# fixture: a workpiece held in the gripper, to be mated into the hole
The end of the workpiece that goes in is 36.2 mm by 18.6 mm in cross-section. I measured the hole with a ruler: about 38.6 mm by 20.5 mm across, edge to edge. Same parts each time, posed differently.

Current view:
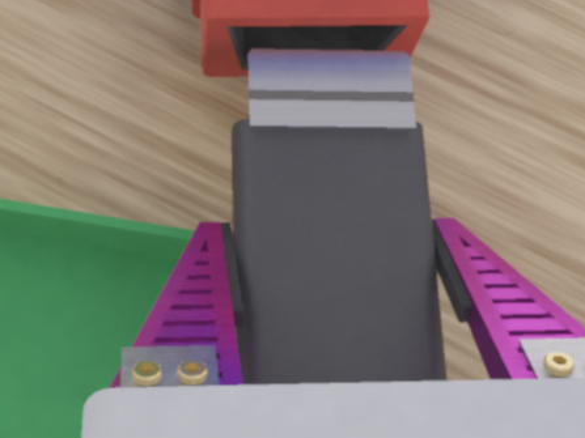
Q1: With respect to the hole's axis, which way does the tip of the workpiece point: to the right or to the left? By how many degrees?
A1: 1° right

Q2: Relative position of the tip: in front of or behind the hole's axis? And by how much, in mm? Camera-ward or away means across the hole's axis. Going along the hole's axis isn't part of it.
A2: 1 mm behind

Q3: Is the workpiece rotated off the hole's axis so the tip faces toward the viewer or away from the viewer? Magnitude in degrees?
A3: 2° away

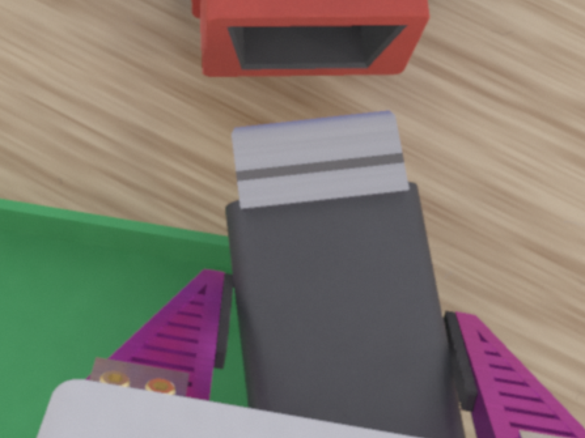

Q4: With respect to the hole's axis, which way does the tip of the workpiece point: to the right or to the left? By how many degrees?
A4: 4° left

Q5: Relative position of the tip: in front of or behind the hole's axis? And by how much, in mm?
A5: 2 mm behind

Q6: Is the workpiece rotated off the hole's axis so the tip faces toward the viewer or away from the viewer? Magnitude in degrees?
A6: 0°

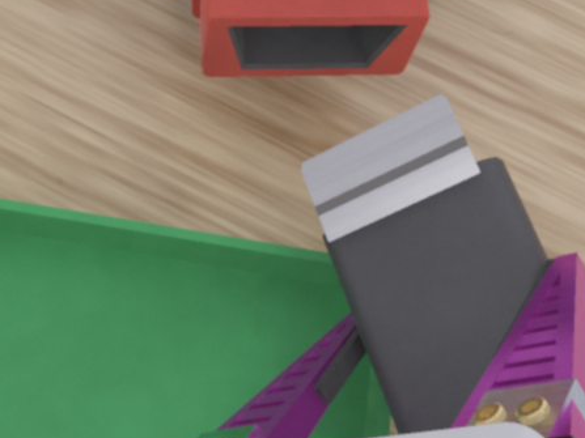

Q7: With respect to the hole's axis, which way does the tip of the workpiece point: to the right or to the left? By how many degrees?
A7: 16° left

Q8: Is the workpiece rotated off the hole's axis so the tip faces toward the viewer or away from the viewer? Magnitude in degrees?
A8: 4° toward

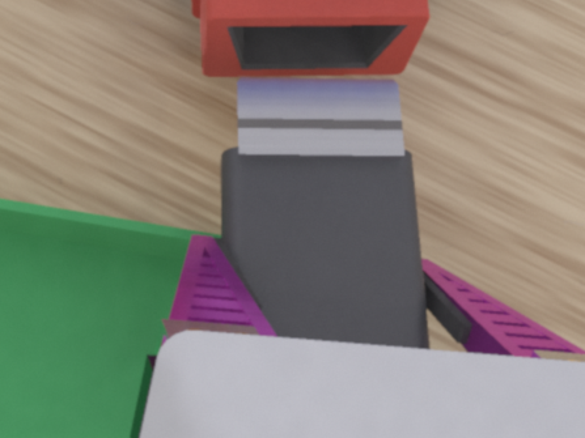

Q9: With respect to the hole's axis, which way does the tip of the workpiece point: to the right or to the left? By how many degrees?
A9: 1° right

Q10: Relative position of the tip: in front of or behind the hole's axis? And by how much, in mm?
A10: 3 mm behind

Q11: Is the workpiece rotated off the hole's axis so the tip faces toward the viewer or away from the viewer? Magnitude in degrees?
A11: 3° away

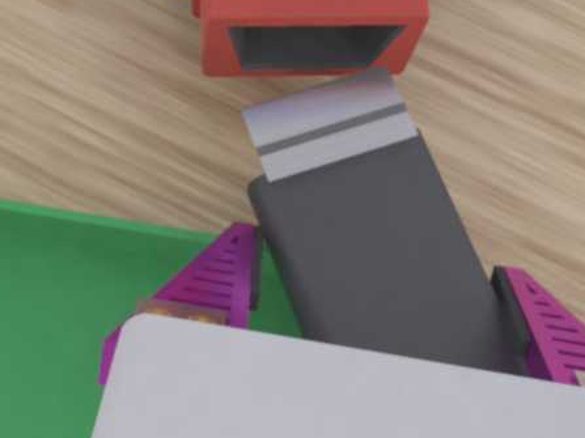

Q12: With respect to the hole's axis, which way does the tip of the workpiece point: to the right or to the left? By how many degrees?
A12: 17° left

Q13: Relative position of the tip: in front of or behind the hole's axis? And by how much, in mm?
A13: 9 mm behind

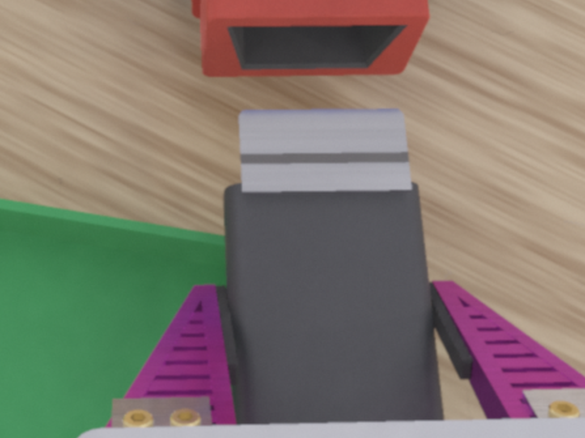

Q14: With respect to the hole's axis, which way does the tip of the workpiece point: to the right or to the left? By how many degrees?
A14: 0°

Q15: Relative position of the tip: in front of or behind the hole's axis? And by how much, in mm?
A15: 0 mm

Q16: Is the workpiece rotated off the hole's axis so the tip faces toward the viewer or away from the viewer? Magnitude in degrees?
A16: 0°
